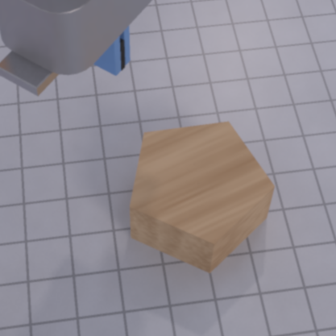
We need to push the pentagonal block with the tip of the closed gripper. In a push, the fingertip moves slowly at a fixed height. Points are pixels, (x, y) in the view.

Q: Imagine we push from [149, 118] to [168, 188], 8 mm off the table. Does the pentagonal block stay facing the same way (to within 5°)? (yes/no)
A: no
